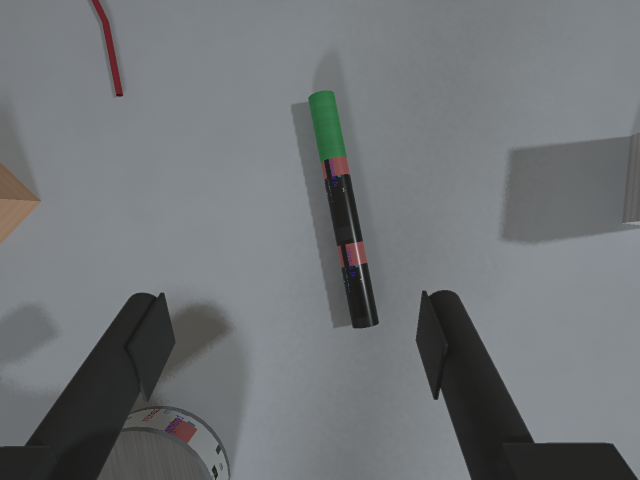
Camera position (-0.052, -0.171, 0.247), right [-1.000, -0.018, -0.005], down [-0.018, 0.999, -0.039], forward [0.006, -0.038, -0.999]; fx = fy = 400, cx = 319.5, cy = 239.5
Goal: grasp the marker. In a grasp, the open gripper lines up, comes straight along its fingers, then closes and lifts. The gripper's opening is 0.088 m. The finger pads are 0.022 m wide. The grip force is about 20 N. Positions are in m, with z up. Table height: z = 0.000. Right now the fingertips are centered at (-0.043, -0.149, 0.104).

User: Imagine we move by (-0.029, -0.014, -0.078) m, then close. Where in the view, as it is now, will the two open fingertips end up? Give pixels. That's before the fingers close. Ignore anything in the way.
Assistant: (278, 270) and (438, 269)

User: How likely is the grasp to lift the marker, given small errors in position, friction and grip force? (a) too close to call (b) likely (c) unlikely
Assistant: c

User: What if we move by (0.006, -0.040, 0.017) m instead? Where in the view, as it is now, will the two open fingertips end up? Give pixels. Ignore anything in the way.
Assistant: (136, 198) and (415, 196)

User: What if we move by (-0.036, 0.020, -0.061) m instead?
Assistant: (285, 340) and (459, 339)

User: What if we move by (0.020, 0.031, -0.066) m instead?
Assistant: (178, 358) and (348, 357)

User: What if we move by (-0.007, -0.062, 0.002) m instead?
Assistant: (193, 144) and (441, 142)

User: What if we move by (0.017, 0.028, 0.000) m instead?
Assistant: (120, 395) and (370, 393)
